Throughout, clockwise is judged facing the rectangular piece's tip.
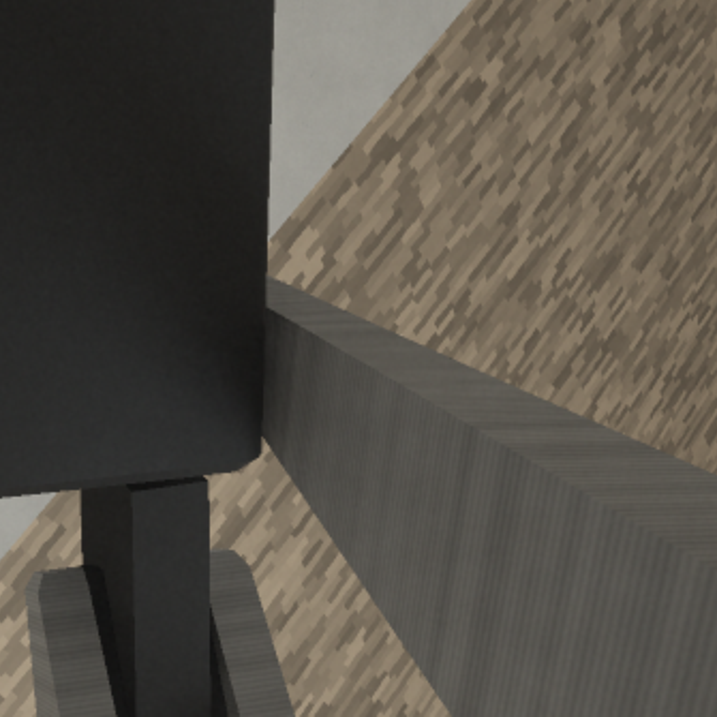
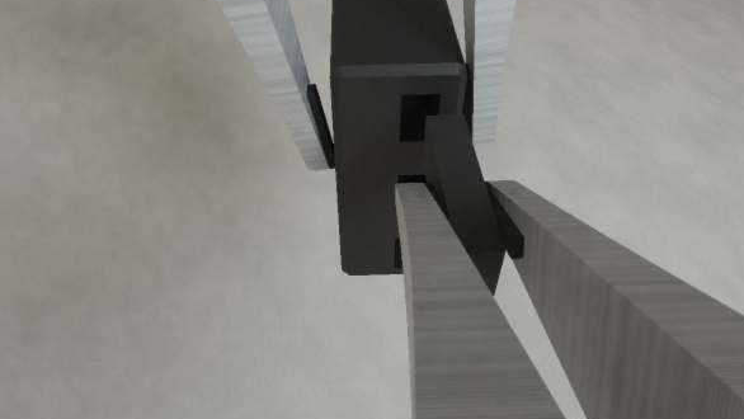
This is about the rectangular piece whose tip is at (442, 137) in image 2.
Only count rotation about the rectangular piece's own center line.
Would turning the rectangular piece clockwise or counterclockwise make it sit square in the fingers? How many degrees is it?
0 degrees
